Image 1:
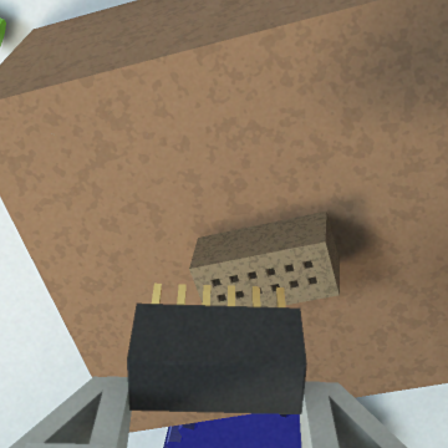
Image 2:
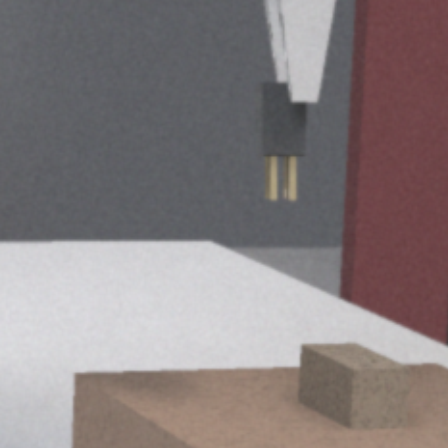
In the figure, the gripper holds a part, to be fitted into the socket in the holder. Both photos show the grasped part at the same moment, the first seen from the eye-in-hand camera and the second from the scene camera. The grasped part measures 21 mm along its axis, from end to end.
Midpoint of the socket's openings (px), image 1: (264,282)
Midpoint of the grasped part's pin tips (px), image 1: (219,298)
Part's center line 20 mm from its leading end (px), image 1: (216,383)
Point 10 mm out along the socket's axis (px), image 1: (260,313)
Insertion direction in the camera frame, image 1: [0.08, -0.62, 0.78]
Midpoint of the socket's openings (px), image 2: (354,355)
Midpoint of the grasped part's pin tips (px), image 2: (280,198)
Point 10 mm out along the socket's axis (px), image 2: (357,303)
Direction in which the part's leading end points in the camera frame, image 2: [0.00, 1.00, 0.08]
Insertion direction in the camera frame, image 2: [-0.05, 0.98, 0.18]
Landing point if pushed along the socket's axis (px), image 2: (272,357)
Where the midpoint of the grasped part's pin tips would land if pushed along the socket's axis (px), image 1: (239,201)

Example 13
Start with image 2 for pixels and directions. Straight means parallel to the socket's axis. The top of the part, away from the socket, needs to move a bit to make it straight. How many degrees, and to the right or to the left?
3° to the right

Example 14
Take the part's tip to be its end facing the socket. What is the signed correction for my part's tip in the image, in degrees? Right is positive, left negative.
-3°

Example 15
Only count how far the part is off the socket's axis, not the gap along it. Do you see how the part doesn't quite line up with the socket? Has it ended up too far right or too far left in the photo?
It's ended up too far left.

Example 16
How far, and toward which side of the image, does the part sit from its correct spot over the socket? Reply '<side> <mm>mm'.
left 15.5mm

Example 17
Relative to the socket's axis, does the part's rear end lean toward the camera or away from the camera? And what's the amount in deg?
Away, 6°

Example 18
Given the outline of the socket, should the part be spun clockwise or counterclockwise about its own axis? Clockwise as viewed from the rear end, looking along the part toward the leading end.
Counterclockwise

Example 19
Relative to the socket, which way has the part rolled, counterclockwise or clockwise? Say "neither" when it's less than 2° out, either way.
Clockwise

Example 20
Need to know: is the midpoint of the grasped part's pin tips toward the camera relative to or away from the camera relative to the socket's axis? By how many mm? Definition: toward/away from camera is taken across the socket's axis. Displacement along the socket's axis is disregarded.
Toward, 6.4 mm

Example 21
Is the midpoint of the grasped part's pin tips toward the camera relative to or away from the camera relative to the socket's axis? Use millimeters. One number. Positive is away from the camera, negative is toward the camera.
-6.4

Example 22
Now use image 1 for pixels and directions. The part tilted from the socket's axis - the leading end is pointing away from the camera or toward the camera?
Away

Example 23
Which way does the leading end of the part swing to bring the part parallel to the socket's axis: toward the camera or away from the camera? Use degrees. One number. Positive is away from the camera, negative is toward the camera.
-3
